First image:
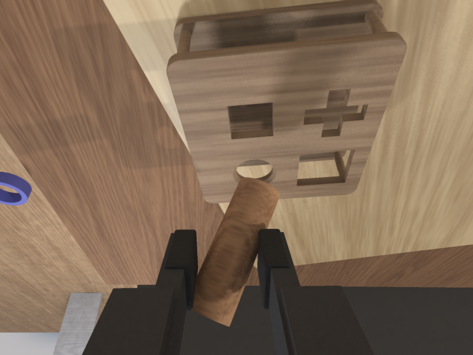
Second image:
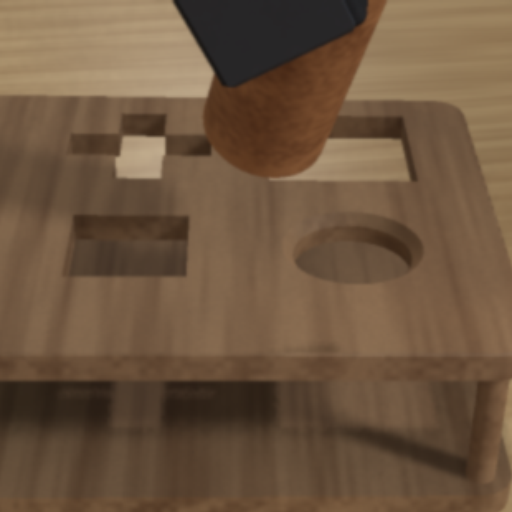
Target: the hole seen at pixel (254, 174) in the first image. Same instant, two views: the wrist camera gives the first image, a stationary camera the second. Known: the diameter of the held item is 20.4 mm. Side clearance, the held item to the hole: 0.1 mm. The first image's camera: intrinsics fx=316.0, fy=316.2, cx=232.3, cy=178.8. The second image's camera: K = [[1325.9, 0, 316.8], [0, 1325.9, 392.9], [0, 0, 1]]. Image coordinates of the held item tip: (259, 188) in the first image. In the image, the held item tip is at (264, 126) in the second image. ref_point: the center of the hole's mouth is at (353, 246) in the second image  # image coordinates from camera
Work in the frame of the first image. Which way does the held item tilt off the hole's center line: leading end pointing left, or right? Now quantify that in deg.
right, 25°
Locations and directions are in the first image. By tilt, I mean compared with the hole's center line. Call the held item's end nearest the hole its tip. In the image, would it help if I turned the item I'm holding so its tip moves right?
No
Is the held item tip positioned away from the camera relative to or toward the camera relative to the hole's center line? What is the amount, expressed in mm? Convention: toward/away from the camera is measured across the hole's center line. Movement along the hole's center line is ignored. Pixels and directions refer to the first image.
toward, 15.5 mm
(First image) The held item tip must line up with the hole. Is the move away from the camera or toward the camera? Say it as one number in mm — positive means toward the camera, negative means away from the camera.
-15.5
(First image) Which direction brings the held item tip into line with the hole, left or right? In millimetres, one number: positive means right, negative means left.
-1.8
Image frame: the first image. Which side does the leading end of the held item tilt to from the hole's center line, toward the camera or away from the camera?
toward
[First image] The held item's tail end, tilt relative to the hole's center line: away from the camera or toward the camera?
away
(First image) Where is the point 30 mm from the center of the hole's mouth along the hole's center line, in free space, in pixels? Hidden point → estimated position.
(258, 221)
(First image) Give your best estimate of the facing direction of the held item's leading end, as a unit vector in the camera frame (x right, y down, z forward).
[0.39, -0.85, 0.35]
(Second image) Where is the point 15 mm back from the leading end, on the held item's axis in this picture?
(286, 65)
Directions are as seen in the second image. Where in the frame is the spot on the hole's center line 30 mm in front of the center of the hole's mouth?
(363, 82)
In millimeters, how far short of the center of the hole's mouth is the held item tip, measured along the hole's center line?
21.4 mm
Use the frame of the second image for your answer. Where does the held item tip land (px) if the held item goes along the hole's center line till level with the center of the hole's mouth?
(262, 240)
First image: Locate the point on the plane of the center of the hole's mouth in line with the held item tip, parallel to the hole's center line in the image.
(256, 155)
